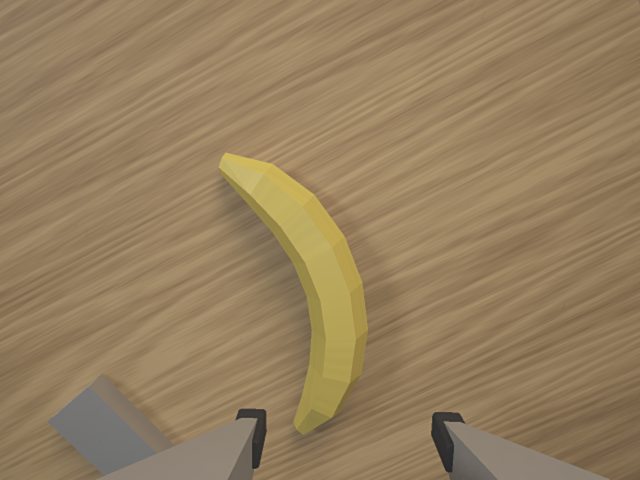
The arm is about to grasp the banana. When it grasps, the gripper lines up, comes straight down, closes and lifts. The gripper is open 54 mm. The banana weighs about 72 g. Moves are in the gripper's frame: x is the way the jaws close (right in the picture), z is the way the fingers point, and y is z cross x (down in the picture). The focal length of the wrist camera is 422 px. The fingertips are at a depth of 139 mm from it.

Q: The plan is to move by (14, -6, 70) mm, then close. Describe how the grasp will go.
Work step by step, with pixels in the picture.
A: Open fingertips: (313, 325) and (424, 327)
Their height above the table: 29 mm
Way in: clear.
Between the pads: nothing. They close 3 mm short of it.
Answer: The fingers miss it, and close on air.

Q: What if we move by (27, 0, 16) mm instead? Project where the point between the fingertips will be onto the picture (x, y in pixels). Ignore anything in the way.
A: (420, 397)

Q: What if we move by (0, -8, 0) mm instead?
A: (349, 399)

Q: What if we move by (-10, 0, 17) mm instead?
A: (318, 394)

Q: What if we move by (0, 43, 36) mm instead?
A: (341, 464)

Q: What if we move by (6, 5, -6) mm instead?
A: (368, 449)

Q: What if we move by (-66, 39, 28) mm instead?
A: (182, 465)
